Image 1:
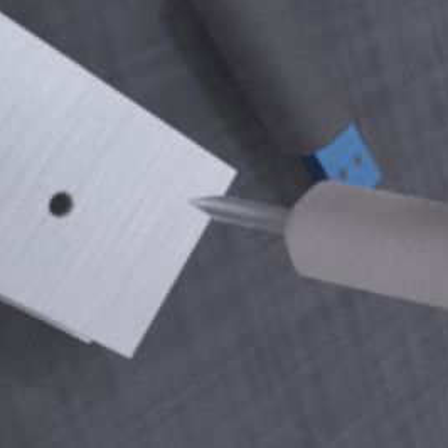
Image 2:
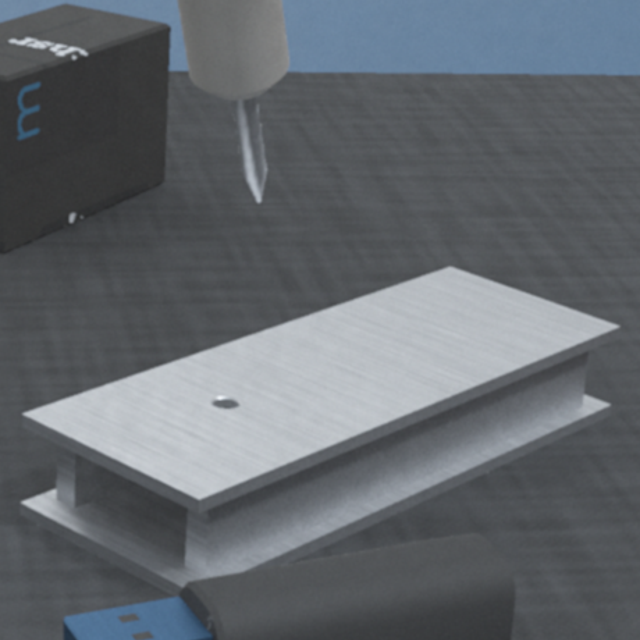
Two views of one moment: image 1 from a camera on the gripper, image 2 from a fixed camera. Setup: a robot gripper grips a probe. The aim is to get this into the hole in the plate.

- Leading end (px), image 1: (188, 200)
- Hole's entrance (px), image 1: (61, 204)
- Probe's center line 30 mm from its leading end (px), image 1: (421, 249)
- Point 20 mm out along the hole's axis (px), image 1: (145, 223)
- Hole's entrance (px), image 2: (225, 402)
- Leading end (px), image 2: (258, 201)
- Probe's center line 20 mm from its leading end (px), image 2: (236, 45)
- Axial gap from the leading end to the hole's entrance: 25.0 mm
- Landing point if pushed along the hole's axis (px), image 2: (246, 413)
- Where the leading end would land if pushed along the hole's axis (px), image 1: (81, 180)
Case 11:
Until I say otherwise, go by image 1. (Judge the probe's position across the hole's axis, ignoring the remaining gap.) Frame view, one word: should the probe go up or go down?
down
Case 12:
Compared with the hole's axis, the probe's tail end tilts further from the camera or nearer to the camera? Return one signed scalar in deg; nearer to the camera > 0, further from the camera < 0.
-20.7
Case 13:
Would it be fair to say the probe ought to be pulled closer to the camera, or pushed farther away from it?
pulled
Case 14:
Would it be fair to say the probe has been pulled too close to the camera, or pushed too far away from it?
pushed
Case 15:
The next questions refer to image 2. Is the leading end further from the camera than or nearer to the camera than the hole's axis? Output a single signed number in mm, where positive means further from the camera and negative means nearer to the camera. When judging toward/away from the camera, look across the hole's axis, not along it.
-2.8
